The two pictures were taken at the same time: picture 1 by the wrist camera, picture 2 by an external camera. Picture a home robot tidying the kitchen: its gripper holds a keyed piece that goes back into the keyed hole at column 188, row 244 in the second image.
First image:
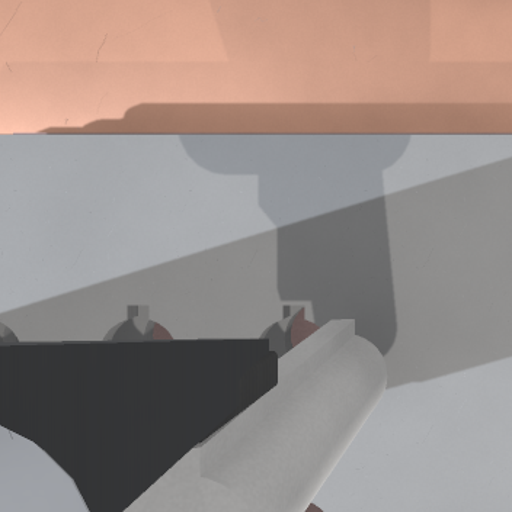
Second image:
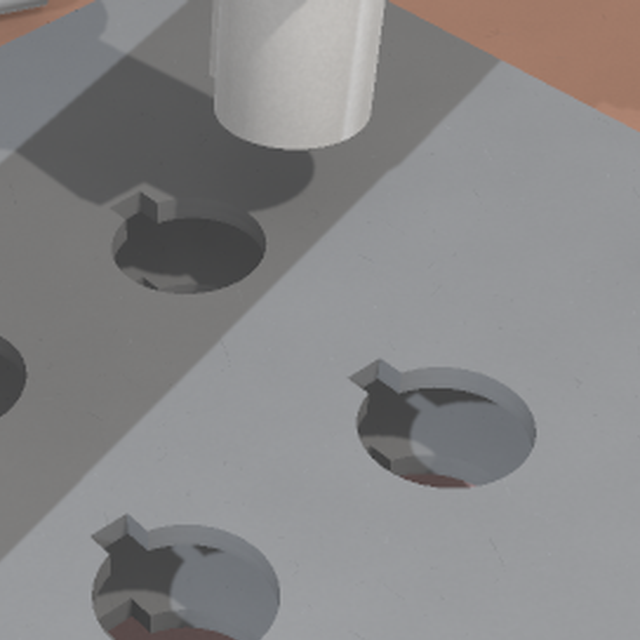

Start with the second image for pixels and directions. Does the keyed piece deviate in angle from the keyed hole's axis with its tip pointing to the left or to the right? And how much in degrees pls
Left, 2 degrees
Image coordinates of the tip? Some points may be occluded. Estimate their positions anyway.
(292, 107)
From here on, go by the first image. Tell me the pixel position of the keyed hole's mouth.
(293, 358)
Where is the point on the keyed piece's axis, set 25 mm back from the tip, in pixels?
(305, 417)
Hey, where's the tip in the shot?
(342, 377)
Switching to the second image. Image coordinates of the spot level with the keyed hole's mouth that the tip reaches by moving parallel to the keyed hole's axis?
(288, 188)
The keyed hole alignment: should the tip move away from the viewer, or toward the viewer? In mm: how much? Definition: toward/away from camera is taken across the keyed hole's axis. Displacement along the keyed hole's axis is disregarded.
Toward, 15 mm
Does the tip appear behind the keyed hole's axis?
Yes
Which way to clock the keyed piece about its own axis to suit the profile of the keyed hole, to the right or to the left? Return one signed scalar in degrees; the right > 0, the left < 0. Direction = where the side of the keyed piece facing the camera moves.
0
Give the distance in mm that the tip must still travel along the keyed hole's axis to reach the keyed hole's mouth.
15 mm
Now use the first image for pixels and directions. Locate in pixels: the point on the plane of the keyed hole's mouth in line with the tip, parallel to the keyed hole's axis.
(363, 357)
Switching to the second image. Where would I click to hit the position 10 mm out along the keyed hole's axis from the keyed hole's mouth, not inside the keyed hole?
(188, 192)
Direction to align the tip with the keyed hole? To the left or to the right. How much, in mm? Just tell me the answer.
Left, 16 mm
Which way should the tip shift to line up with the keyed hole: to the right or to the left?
Left
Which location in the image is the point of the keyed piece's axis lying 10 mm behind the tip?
(297, 49)
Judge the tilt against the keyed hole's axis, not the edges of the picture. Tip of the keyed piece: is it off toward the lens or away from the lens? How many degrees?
Toward the lens, 3°
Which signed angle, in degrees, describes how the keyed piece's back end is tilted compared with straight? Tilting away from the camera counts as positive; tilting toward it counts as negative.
+3°
